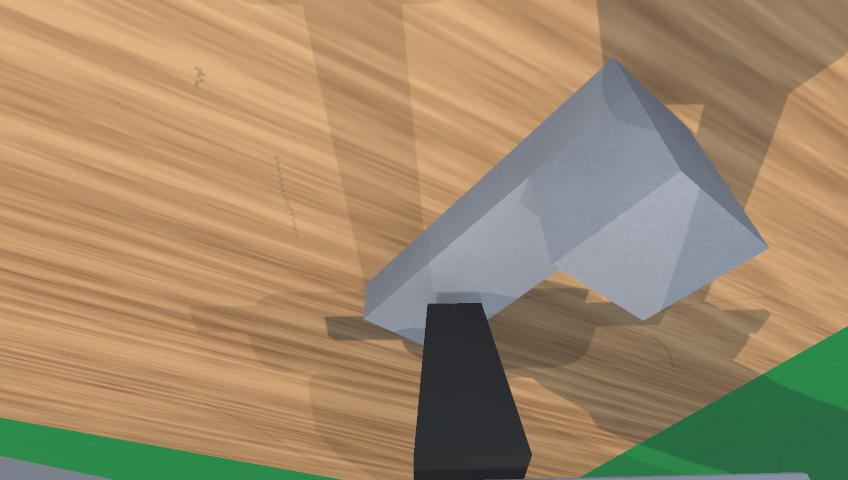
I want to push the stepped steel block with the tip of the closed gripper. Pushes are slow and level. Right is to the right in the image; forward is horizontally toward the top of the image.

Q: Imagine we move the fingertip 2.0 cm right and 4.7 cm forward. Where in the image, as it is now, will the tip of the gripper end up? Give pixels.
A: [568, 152]

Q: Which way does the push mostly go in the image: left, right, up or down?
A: up

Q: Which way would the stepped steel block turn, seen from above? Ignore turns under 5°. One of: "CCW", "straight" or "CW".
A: CW

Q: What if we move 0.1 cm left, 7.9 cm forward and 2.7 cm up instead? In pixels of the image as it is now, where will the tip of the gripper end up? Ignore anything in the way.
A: [489, 62]
